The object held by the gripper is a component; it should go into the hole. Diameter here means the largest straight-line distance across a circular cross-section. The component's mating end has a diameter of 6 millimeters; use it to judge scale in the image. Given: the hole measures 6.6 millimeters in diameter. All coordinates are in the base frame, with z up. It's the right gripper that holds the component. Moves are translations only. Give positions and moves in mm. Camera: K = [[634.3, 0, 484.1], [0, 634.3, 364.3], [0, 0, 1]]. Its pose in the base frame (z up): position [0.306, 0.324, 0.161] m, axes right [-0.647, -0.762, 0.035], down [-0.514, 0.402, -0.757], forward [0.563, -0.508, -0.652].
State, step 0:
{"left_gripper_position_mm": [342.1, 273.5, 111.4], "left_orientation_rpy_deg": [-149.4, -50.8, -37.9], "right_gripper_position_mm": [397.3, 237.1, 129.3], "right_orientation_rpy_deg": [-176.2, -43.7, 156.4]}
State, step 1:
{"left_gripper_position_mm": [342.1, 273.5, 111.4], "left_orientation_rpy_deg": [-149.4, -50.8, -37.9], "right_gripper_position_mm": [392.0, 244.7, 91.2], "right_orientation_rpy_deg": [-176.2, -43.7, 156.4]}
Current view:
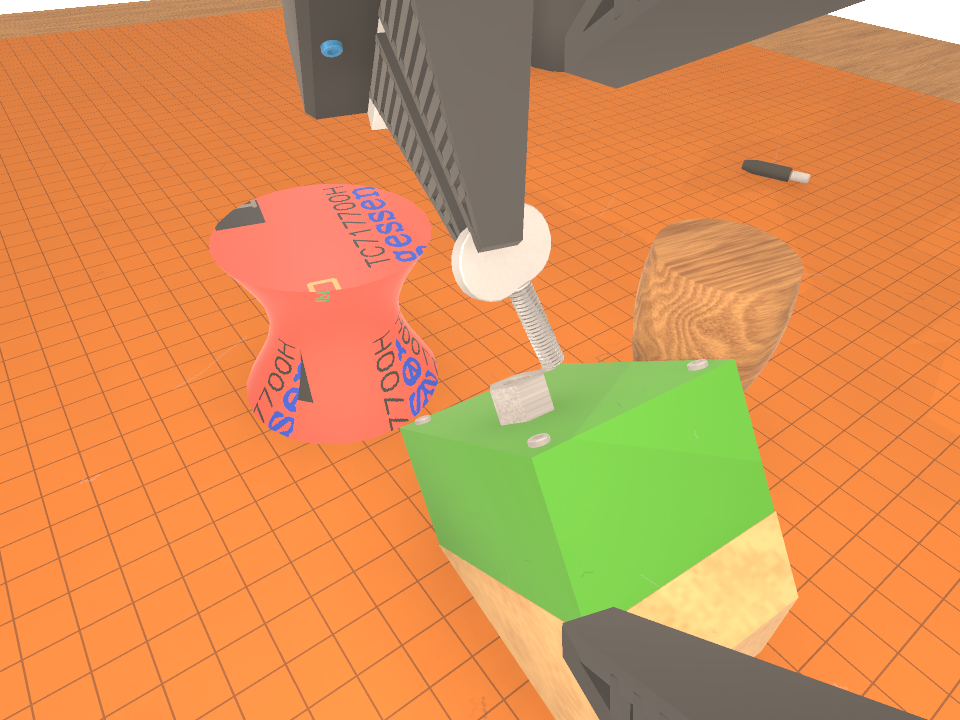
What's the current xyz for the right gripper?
[392.0, 244.7, 91.2]
